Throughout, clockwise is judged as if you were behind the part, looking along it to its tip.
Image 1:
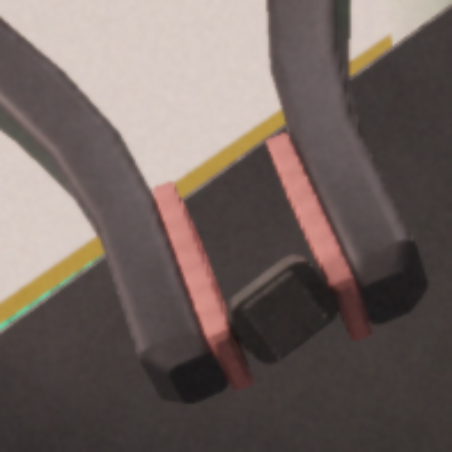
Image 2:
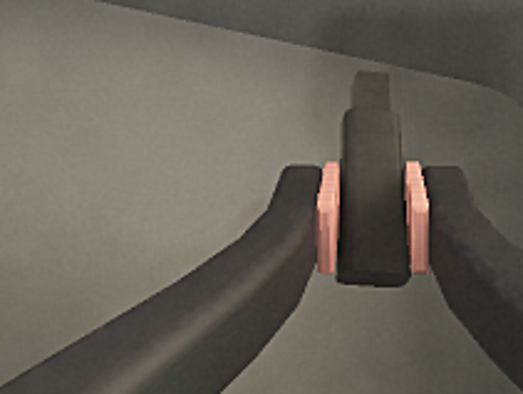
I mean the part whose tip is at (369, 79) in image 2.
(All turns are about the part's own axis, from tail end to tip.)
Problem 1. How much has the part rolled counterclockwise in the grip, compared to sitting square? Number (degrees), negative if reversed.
-14
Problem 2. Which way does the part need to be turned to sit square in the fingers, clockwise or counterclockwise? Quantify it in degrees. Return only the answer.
Counterclockwise, 14 degrees
